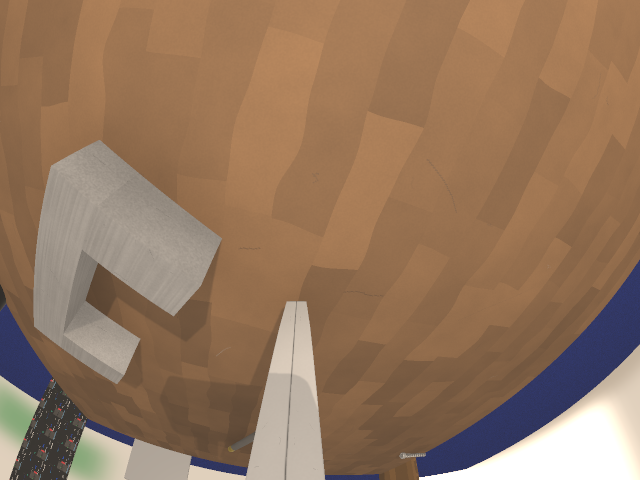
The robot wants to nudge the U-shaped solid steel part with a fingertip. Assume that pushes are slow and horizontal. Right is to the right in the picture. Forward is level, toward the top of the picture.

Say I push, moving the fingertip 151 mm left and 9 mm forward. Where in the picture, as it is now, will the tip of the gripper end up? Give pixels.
[63, 284]

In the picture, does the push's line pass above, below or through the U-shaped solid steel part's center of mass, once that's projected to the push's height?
Below it

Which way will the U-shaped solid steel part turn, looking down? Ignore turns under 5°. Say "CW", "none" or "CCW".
CW

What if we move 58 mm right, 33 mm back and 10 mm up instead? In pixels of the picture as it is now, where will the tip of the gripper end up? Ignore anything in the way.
[404, 358]

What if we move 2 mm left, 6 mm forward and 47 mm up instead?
[285, 391]
